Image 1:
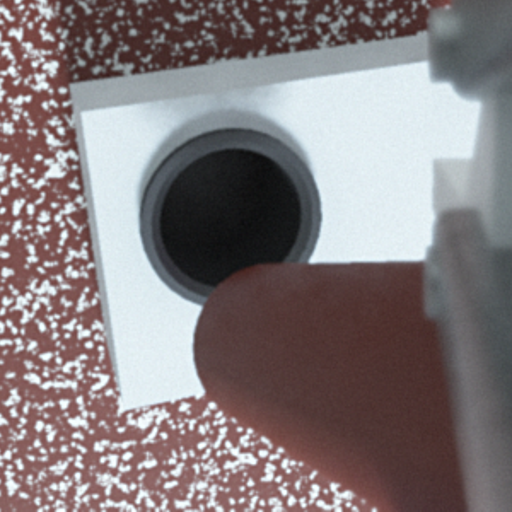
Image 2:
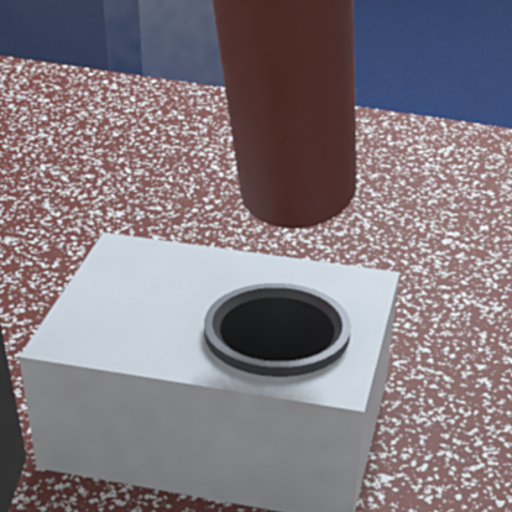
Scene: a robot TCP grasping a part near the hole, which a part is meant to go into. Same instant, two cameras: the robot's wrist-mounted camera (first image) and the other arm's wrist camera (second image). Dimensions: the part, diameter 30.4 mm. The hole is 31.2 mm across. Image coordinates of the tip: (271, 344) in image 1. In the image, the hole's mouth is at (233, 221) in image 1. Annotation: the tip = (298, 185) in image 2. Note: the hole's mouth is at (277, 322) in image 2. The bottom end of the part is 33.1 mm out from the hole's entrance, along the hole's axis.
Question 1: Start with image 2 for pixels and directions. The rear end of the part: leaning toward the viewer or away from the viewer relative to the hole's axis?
Toward
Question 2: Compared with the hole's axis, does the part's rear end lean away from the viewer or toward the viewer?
Toward
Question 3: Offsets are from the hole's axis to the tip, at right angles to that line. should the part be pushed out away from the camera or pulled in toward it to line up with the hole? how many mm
pulled in toward the camera, 14.5 mm
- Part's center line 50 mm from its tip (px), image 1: (351, 366)
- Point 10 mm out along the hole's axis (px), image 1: (243, 234)
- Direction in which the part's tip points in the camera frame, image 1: [-0.28, 0.14, 0.95]
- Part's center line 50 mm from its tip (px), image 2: (284, 17)
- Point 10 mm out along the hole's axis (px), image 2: (278, 291)
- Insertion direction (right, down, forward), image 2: [0.00, 0.75, 0.66]
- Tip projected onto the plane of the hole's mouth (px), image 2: (293, 293)
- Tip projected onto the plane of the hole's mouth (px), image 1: (236, 288)
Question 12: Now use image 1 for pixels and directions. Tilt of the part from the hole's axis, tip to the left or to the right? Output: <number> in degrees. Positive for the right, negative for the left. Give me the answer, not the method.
-1
